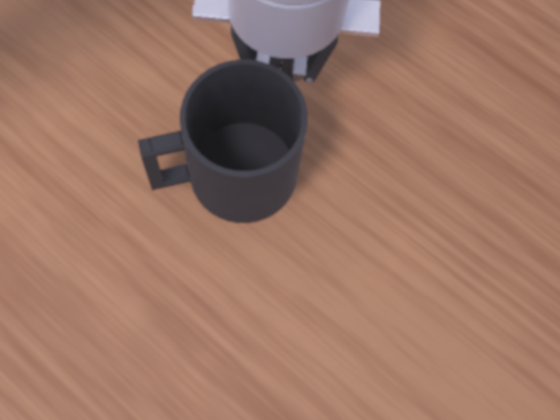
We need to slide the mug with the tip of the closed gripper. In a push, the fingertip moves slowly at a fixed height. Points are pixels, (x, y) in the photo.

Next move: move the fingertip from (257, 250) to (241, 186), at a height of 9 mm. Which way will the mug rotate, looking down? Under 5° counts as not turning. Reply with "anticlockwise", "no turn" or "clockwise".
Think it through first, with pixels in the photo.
In the photo, it goes mostly up.
The center of mass is at (234, 151). Projected to the push's height, it's at (235, 168).
The push's line passes through the center of mass.
Pushing up, through the center of mass, slides it with almost no turn.
Answer: no turn
